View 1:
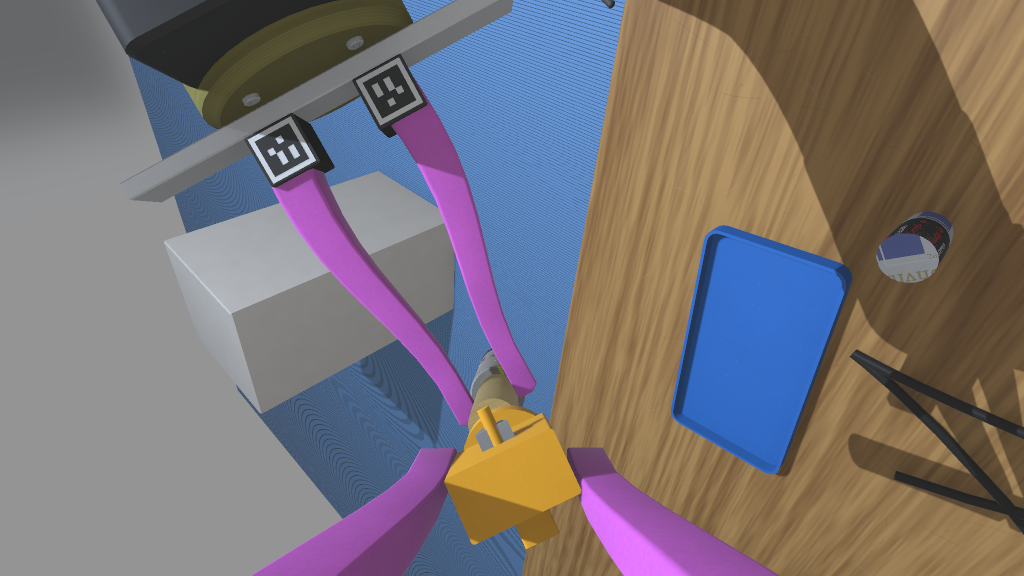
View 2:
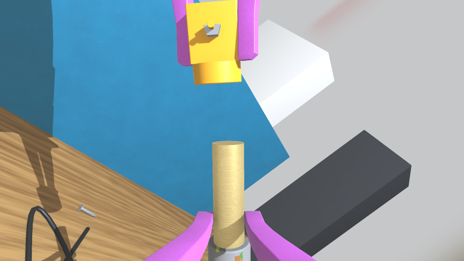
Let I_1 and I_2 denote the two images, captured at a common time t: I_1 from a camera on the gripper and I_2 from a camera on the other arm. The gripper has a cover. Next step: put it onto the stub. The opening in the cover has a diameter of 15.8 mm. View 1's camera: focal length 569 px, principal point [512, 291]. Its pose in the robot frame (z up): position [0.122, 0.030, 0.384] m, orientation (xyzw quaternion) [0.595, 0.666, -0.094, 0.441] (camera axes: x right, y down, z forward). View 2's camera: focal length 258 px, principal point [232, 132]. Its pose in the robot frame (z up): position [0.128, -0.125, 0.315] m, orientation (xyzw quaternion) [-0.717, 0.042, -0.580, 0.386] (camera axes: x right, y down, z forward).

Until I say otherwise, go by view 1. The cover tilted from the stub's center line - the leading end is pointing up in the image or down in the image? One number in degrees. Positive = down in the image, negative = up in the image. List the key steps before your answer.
Leading end at [511, 451]
30 mm back along its center line: [512, 482]
If it were straight, that would be at [511, 498]
The difference has a component of 16.1 px up in the image
At about 5.44 px/mm, that's 16.1 / 5.44 = 3.0 mm
Its rear end leans asin(3.0 / 30) = 6° that way, so its leading end points down in the image
Answer: +6
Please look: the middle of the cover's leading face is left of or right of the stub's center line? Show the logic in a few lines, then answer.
Leading end at [511, 451], stub at [493, 424]
Gap along the axis ≈ 27.1 mm
Pushed straight on, it lands at [511, 424]
Its miss has a component of 17.3 px right
Scale that way ≈ 3.52 px/mm
Offset = 17.3 / 3.52 = 4.9 mm
Answer: right
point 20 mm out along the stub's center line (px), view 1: [491, 443]
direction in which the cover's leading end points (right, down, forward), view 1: [-0.01, 0.09, 1.00]
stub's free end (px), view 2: [228, 142]
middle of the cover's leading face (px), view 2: [218, 83]
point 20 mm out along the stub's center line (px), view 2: [227, 98]
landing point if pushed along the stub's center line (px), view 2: [218, 142]
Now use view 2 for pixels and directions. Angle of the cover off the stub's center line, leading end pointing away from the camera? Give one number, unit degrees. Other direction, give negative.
+5
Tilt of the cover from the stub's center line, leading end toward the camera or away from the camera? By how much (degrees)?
5 degrees away
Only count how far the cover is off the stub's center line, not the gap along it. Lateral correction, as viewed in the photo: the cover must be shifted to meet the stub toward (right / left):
Right
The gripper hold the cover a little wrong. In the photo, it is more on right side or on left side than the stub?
Left side
